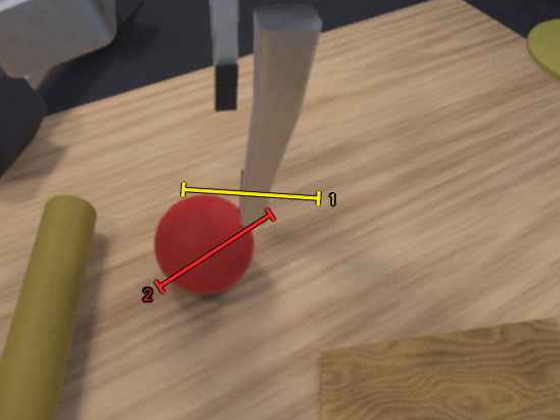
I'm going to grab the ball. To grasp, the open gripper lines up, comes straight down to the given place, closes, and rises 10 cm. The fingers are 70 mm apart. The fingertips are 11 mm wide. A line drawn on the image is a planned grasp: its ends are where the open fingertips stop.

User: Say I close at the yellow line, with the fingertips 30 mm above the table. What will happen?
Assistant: The fingers miss it, and close on air.
